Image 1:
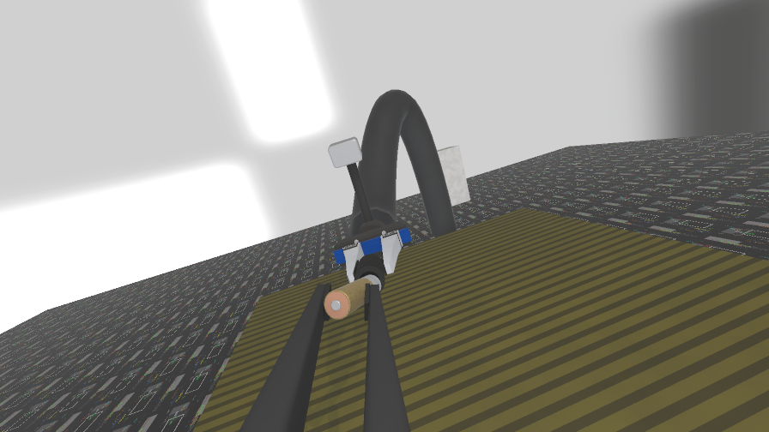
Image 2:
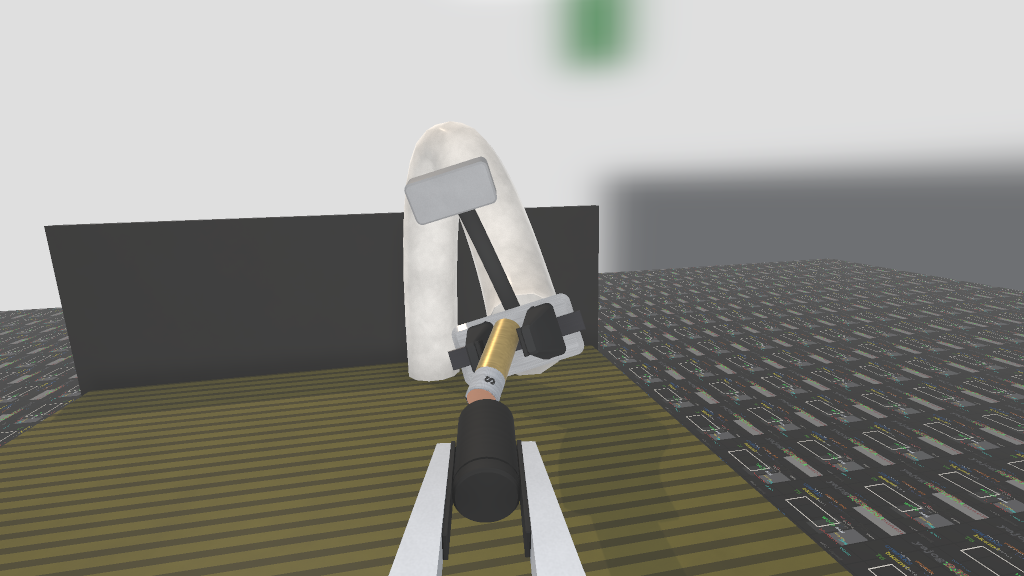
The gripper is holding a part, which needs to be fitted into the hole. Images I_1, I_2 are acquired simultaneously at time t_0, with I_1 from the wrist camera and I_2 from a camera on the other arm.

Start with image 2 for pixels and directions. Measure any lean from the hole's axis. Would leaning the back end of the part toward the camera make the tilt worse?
Yes
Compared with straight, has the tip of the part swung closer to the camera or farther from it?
farther
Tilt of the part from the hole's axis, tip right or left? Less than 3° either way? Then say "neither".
left
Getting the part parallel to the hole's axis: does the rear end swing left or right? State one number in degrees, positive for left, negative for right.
+15
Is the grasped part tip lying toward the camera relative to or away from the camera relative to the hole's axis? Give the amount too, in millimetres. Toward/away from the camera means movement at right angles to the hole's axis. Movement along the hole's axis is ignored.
toward, 1.4 mm
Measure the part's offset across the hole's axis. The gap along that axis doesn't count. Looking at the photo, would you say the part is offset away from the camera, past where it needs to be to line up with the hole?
No
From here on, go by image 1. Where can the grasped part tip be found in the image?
(371,285)
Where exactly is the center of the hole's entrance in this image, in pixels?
(369,281)
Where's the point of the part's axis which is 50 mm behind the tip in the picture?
(336,305)
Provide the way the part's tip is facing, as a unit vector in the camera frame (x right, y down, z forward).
[0.29, 0.05, 0.96]
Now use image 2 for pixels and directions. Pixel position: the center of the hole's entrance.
(486,422)
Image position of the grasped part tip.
(481,400)
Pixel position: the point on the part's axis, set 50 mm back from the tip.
(507,329)
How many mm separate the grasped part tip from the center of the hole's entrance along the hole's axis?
13.7 mm
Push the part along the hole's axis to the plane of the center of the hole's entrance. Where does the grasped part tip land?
(481,419)
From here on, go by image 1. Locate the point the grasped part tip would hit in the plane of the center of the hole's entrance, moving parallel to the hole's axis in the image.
(371,279)
